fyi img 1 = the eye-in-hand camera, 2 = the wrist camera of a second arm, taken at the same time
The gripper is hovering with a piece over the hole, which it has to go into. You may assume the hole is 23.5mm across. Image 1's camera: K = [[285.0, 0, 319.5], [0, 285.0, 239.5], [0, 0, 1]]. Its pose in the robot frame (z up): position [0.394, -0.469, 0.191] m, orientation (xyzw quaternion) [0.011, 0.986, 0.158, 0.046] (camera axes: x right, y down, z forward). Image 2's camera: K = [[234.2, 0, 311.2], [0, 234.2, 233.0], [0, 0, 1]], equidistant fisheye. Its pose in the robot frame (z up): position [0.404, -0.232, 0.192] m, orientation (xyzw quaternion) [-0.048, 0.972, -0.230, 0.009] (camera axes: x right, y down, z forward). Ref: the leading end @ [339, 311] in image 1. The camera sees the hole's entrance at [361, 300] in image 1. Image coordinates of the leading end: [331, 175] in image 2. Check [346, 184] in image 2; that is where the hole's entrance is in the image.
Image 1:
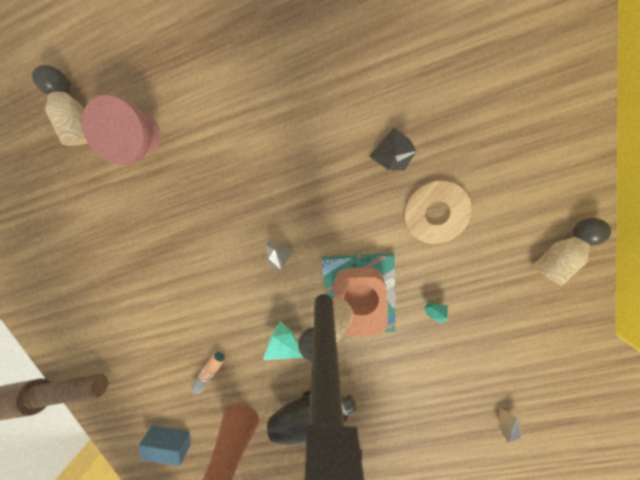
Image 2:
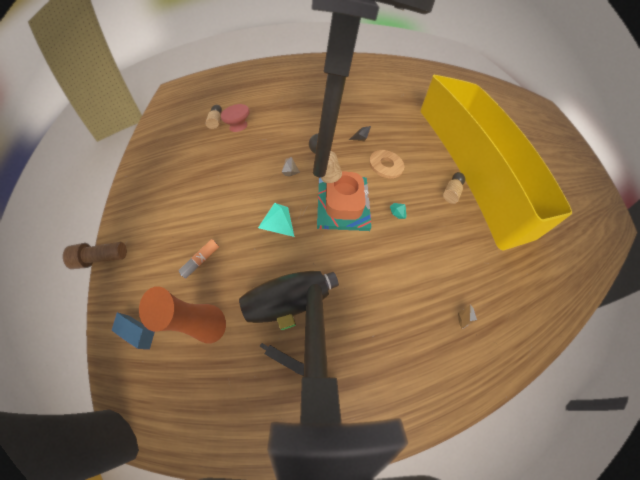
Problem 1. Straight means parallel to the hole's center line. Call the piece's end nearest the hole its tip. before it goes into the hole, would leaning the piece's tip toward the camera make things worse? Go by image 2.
yes
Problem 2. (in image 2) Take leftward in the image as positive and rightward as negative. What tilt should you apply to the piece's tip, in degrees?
19°
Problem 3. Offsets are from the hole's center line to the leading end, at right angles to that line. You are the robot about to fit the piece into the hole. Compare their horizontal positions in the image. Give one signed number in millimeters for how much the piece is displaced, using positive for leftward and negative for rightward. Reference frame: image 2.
+14.4 mm
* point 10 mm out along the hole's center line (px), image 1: [362, 308]
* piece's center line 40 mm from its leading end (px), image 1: [311, 348]
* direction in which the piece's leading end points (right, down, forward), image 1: [0.41, -0.24, 0.88]
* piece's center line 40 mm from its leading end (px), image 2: [318, 140]
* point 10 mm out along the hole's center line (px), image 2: [347, 178]
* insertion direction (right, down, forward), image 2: [0.00, 0.45, 0.89]
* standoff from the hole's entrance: 12.6 mm
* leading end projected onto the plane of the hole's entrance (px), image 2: [330, 184]
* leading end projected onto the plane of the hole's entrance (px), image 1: [339, 301]
